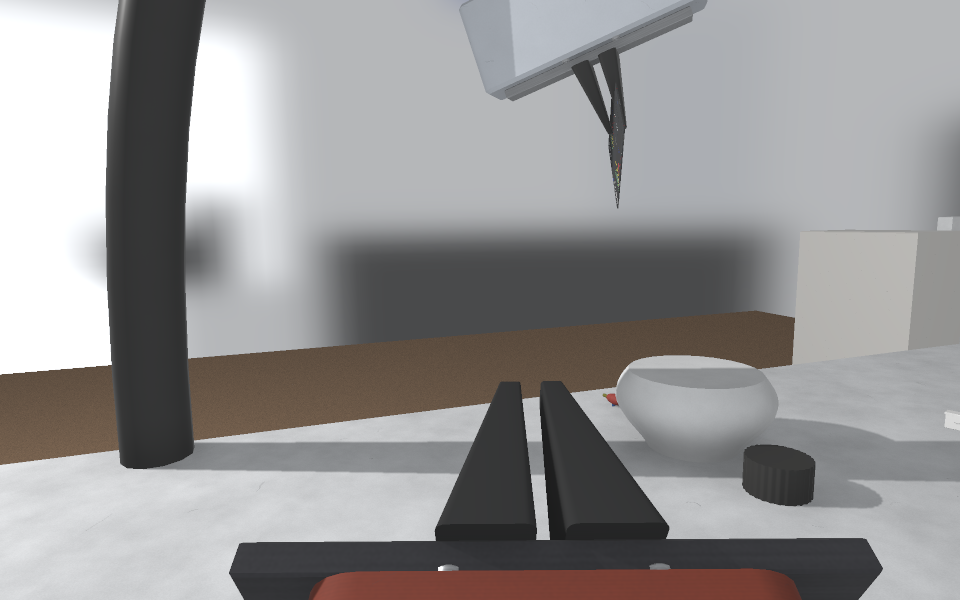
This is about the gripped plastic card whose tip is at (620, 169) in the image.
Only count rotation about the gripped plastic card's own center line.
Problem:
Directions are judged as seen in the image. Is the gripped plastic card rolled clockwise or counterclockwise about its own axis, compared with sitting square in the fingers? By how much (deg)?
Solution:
22 degrees clockwise

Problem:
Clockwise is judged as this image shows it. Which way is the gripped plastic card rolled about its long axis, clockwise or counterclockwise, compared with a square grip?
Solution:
Clockwise
